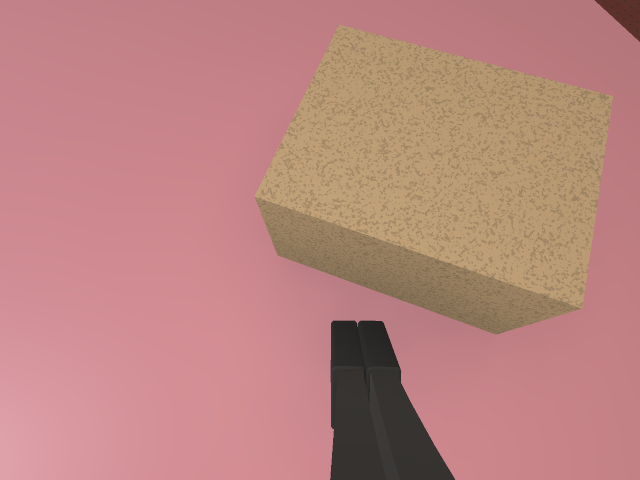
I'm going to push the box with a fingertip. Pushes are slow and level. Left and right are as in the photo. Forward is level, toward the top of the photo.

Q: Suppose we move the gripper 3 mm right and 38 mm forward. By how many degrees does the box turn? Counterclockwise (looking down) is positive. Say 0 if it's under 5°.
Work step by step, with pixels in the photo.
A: The push goes from (357, 345) to (360, 245).
In the photo, it goes mostly up.
The center of mass is at (421, 187). Projected to the push's height, it's at (410, 210).
The push's line passes left of the center of mass.
Pushing up, left of the center of mass, turns it clockwise.
Answer: -13
